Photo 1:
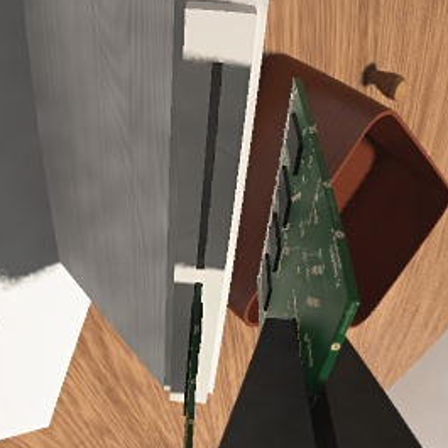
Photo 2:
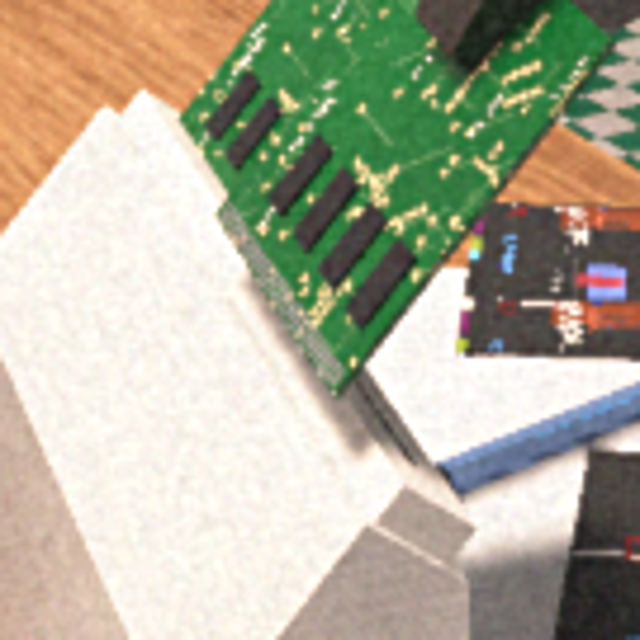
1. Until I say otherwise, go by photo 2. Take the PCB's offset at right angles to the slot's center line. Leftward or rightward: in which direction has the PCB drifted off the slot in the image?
Leftward
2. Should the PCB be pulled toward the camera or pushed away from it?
pushed
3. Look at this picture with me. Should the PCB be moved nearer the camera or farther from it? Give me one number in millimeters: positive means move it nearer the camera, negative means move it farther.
-8.9 mm
